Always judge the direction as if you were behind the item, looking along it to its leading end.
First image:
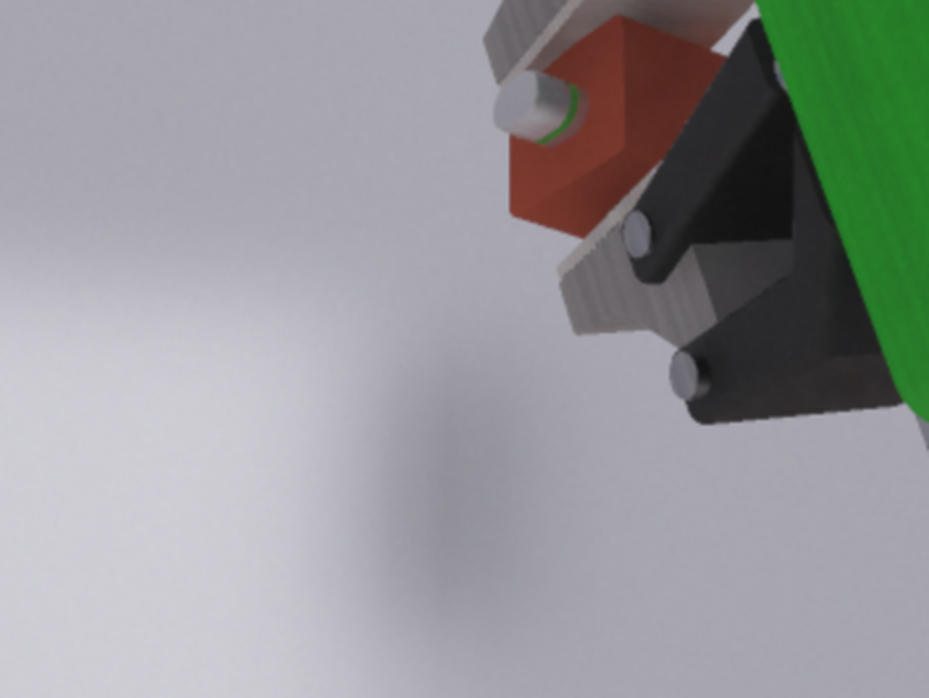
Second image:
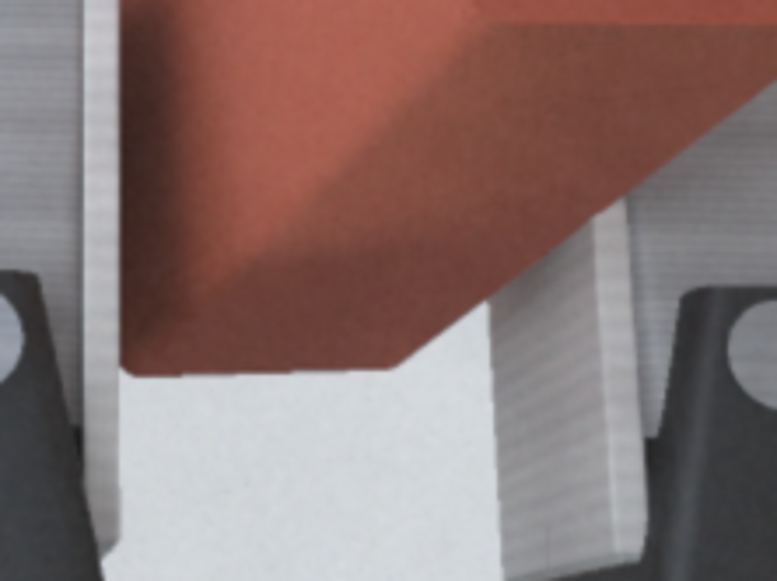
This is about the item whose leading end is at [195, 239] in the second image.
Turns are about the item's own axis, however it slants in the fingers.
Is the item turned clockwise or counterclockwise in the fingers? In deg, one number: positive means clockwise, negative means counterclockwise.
-7.4

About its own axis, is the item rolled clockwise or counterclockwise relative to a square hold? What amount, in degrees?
Counterclockwise, 7.4°
